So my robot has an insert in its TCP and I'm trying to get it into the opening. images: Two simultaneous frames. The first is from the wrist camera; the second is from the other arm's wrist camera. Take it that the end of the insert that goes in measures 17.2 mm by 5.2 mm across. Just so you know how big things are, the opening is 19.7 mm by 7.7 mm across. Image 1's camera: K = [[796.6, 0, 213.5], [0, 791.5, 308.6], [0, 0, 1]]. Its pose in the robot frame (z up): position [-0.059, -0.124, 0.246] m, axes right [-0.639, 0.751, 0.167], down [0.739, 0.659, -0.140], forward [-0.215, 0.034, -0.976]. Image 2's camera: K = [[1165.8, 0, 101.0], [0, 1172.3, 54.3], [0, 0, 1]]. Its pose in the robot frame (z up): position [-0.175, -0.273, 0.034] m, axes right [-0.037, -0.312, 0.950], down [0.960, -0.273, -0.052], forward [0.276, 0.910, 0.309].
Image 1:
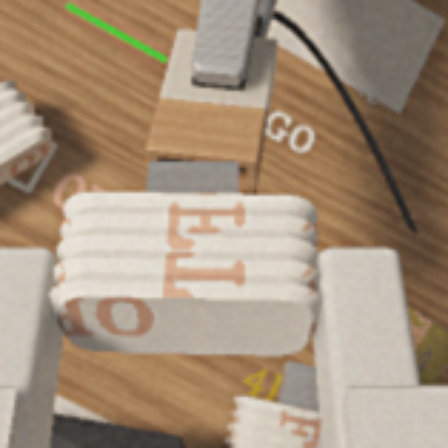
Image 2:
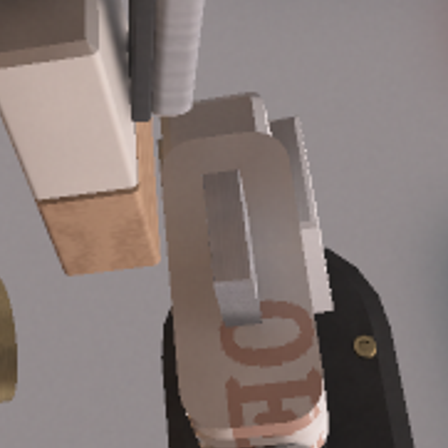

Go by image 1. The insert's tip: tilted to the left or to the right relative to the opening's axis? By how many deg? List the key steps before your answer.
Tip at (194, 170)
30 mm back along its center line: (187, 298)
If it were straight, that would be at (165, 297)
The difference has a component of 21.7 px to the right
At about 5.74 px/mm, that's 21.7 / 5.74 = 3.8 mm
Its back end leans asin(3.8 / 30) = 7° that way, so its tip points to the left
Answer: 7° left
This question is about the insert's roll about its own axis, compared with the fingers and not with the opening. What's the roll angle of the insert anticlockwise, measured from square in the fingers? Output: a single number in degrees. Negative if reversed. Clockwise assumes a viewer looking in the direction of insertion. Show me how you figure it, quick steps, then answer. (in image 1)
Across its tip, its midline runs from (152, 169) to (236, 171)
Square in the fingers, that would run from (152, 169) to (236, 171)
So it's rolled about 0°
Answer: 0
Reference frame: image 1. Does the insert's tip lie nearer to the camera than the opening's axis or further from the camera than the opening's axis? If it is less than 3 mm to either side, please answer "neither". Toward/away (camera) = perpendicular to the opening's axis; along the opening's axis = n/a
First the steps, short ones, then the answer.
Image 1: tip at (194, 170), opening at (201, 173)
Image 2: tip at (226, 224), opening at (110, 192)
Let g be the gap along the axis, d the offset away from image 1's camera, and s the offset to the right in image 1
s ≈ -1.7 mm
In image 1 it looks -0.3 mm out along the axis: 0.75 g + 0.66 d = -0.3
In image 2 it looks 13.7 mm across the axis (right is positive): -1.0 d + 0.06 s = 13.7
Solving: g = 11.7 mm, d = -13.8 mm
Answer: nearer
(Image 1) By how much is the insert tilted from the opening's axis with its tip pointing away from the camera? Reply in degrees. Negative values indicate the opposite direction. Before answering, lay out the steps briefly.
If it were straight, the insert would be seen about 49° from end-on
It's seen about 48° from end-on
Its back end leans 49 - 48 = 1° nearer to the camera, so its tip points further from the camera
Answer: 1
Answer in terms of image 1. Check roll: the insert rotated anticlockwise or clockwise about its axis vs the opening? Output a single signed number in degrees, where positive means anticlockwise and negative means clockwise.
0
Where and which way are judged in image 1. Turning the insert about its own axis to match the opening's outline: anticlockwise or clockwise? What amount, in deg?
0°
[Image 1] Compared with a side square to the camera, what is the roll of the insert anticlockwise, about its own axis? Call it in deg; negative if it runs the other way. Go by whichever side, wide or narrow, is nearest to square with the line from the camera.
3
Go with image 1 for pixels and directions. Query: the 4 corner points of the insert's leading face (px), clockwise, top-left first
(151, 160), (236, 162), (236, 179), (153, 178)
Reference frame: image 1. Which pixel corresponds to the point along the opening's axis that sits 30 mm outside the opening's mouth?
(177, 286)
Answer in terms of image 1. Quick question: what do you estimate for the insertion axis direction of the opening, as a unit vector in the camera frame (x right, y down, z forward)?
[0.15, -0.84, 0.53]
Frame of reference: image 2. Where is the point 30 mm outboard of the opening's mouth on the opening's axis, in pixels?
(147, 309)
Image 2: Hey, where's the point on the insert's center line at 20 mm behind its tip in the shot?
(240, 284)
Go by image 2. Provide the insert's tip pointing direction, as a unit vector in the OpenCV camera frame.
[-0.19, -0.56, -0.80]
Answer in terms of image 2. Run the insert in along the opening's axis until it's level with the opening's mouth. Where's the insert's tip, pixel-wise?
(215, 174)
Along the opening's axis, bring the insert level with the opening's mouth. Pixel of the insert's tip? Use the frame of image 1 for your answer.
(203, 127)
